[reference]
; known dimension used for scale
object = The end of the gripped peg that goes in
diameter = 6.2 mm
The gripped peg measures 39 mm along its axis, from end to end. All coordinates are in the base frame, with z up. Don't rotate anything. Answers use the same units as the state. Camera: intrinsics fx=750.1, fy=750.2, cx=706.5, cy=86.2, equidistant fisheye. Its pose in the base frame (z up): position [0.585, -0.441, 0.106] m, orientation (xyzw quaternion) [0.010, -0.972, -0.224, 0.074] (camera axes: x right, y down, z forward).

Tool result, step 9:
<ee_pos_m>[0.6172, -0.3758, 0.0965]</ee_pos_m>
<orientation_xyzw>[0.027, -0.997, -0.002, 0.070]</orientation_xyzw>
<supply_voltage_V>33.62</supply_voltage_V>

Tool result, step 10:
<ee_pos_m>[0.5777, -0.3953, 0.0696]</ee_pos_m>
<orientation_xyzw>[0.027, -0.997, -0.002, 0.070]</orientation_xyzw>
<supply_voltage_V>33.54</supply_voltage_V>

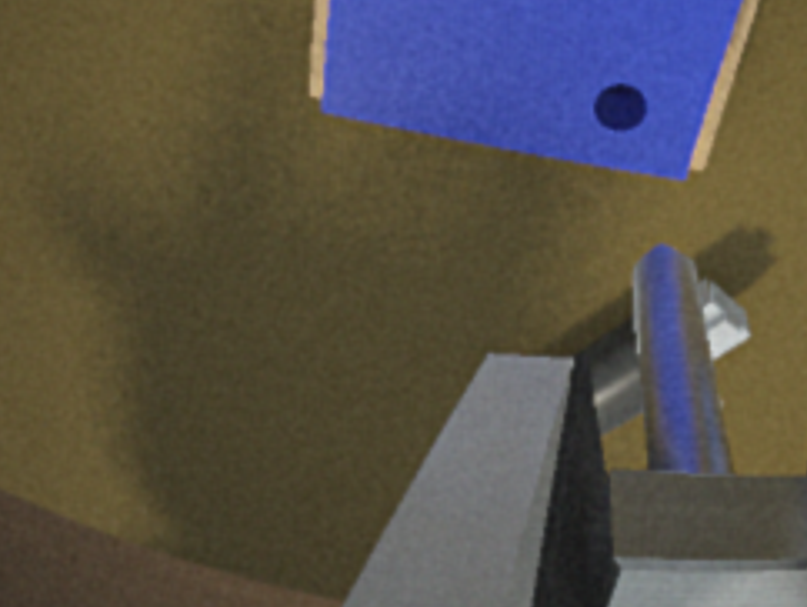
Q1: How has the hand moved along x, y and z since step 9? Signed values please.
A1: [-0.0395, -0.0195, -0.0269]
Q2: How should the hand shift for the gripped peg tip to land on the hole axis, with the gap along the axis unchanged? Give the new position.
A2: [0.5809, -0.4009, 0.0696]
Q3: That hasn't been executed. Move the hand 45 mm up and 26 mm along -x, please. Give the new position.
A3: [0.5517, -0.3953, 0.1146]
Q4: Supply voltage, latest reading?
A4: 33.54 V
